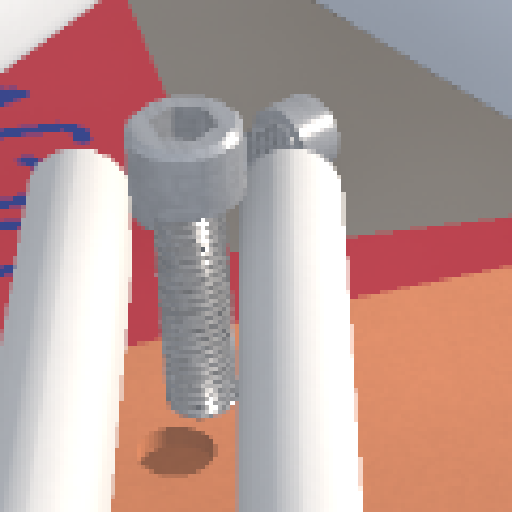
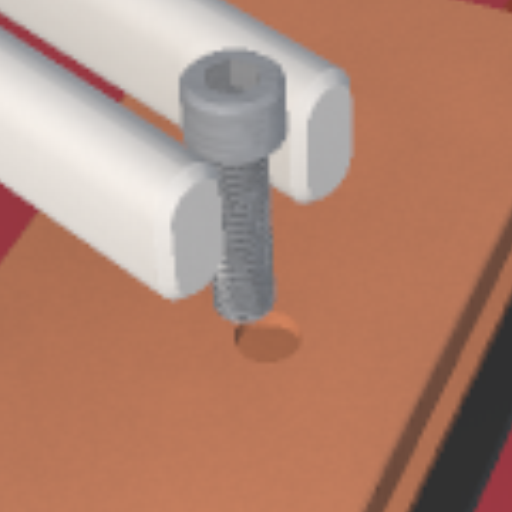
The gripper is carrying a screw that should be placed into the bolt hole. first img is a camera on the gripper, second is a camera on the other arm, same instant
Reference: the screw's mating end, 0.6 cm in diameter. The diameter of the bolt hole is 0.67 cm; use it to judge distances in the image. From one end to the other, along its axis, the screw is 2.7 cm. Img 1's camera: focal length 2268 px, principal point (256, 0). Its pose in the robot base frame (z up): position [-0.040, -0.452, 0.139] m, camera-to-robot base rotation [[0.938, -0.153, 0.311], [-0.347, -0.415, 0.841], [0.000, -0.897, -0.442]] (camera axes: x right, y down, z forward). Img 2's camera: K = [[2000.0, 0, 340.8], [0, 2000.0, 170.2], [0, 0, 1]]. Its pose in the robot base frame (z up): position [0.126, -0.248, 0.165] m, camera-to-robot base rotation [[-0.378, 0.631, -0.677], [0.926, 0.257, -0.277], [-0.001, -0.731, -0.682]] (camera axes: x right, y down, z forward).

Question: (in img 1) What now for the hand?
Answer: Swing the screw's rear end 3° to the right and 3° further from the camera, pivoting on its tip. Move the screw 2 mm to the left and 1 mm further from the camera. Then push it straight in.
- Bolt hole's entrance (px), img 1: (176, 451)
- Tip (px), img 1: (201, 398)
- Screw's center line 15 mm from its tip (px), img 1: (191, 249)
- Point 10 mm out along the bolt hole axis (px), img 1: (174, 352)
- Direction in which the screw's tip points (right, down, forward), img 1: [0.04, 0.87, 0.48]
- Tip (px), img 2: (244, 303)
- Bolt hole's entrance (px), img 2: (268, 336)
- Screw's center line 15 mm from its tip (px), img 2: (237, 181)
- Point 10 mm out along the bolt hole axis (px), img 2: (265, 265)
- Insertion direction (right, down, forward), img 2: [0.00, 0.73, 0.68]
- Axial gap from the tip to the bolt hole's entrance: 6 mm
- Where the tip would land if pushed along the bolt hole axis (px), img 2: (246, 345)
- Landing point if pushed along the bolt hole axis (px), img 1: (202, 456)
